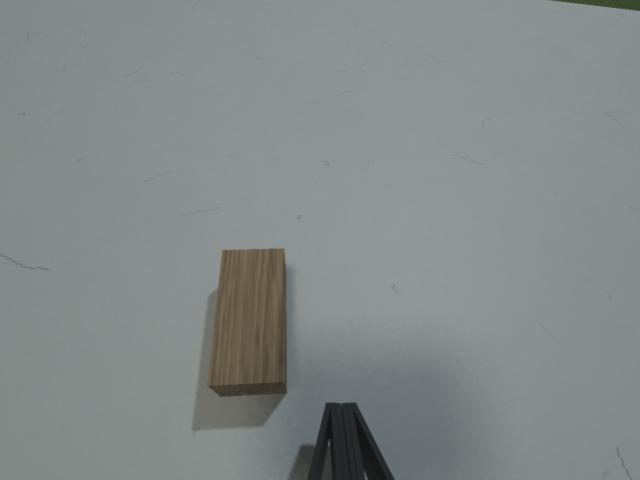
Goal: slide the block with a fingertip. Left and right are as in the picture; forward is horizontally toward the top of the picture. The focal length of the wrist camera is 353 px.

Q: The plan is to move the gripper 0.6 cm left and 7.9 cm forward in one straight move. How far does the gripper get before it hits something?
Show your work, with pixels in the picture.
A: Path of the gripper's tip: (340, 417) to (320, 205)
Height above the table: 1.5 cm to 1.5 cm
Nothing is in the way.
Answer: All the way
